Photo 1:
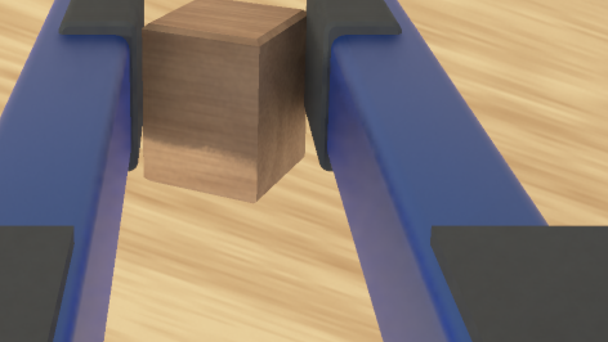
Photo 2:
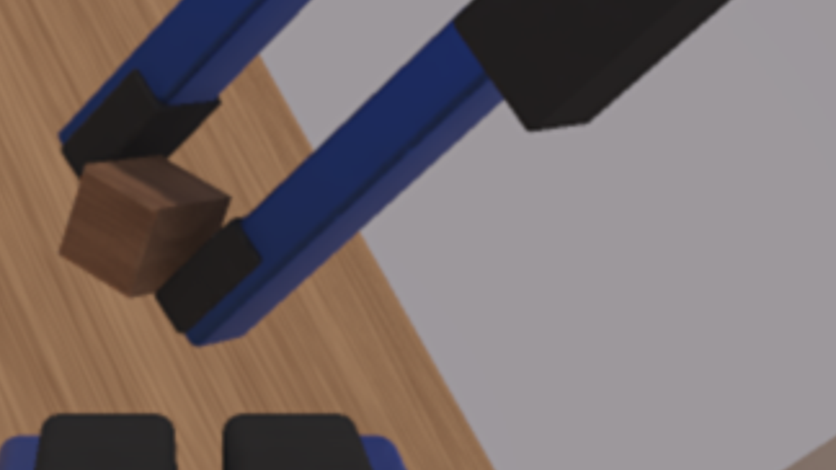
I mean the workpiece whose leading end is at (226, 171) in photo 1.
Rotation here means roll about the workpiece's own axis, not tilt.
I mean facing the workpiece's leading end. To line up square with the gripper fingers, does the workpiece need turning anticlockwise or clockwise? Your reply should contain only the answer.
clockwise
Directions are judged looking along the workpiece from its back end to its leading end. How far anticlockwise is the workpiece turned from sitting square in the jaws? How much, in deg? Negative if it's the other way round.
-27
